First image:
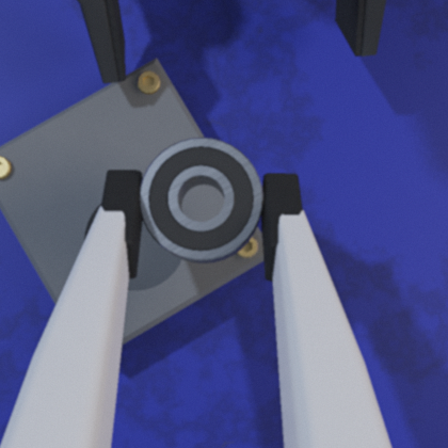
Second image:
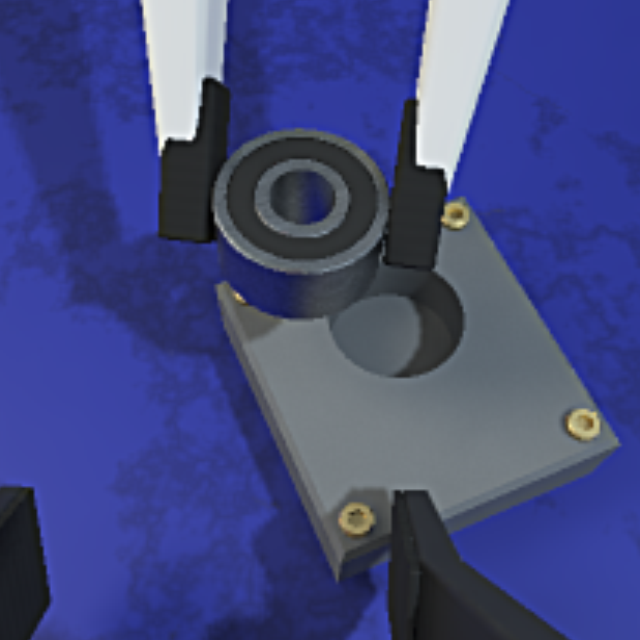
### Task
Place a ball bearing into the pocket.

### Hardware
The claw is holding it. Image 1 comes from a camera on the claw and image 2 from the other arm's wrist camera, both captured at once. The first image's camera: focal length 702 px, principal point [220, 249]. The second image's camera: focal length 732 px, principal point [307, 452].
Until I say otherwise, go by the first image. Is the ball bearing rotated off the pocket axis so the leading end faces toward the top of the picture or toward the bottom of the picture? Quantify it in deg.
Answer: 0 degrees
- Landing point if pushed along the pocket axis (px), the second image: [301, 331]
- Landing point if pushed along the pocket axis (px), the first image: [203, 219]
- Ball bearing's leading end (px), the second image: [299, 249]
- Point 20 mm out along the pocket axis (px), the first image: [127, 232]

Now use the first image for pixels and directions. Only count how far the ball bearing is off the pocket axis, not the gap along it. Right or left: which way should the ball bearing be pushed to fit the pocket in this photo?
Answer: It should be pushed to the left.

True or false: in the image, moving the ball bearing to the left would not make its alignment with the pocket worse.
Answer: True
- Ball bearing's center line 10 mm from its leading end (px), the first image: [201, 200]

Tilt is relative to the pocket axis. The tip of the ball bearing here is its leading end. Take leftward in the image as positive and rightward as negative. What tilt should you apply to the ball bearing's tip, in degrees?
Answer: 3°

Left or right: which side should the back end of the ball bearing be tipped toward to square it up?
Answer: Right
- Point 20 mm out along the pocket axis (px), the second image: [408, 253]
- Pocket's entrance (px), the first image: [135, 240]
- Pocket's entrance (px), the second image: [396, 317]
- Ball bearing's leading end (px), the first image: [203, 206]

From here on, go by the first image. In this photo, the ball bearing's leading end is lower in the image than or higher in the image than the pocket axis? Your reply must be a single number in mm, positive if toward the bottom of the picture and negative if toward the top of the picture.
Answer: -5.6

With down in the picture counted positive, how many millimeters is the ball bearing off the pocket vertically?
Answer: -5.6 mm
